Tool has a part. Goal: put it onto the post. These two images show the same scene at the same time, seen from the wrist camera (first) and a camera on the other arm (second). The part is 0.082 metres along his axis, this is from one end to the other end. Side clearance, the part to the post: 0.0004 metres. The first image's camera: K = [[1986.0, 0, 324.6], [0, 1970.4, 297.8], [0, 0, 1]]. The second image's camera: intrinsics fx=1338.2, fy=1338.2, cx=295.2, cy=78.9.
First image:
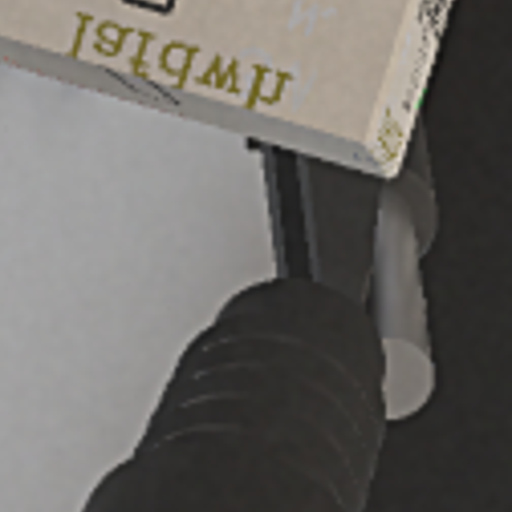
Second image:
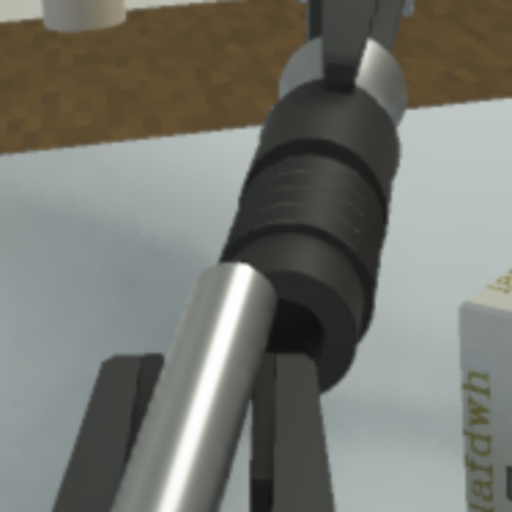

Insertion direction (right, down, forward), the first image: [-0.01, -0.45, 0.89]
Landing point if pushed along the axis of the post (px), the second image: (274, 367)
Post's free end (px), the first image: (386, 379)
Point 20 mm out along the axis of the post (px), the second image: (267, 192)
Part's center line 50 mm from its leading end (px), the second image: (324, 167)
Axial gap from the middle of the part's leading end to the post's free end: 5.0 mm
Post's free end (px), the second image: (234, 297)
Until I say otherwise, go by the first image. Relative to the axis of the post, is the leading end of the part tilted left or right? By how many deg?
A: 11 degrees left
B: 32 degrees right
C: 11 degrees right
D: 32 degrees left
C
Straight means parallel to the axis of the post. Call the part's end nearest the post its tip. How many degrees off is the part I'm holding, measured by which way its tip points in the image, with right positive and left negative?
11°
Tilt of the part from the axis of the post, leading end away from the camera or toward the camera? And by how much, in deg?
Toward, 1 degree
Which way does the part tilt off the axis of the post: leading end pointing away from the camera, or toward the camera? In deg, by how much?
Toward, 1 degree
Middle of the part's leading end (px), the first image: (297, 356)
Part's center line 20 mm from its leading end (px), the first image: (253, 470)
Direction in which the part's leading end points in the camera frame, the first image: [0.17, -0.46, 0.87]
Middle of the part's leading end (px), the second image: (282, 338)
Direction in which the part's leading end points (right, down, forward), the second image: [-0.12, 0.32, -0.94]
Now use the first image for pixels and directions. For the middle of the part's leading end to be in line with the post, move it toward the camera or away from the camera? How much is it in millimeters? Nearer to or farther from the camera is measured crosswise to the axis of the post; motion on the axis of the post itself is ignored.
Away, 5.6 mm
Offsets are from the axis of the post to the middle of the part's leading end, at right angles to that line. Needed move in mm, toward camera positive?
-5.6 mm
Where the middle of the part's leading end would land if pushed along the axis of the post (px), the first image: (297, 332)
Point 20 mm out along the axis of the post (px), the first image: (395, 487)
